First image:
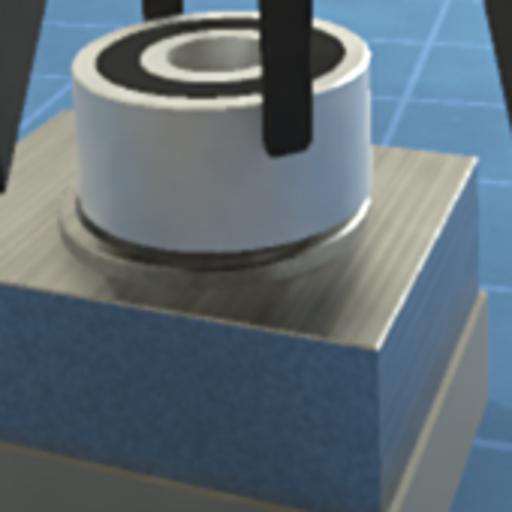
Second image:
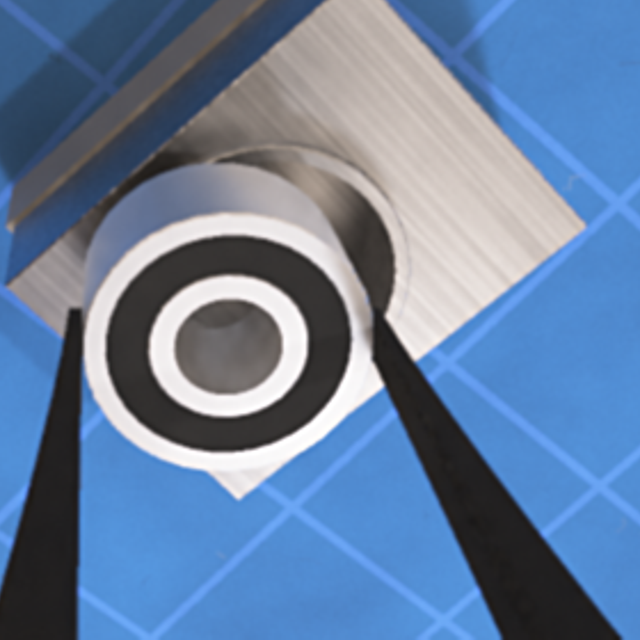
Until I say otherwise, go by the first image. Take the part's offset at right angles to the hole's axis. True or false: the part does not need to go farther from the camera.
False
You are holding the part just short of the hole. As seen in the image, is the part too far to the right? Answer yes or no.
Yes
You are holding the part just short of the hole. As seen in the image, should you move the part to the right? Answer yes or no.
No
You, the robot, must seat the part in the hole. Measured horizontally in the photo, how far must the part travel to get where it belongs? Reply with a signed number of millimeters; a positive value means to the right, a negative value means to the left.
-1.9 mm
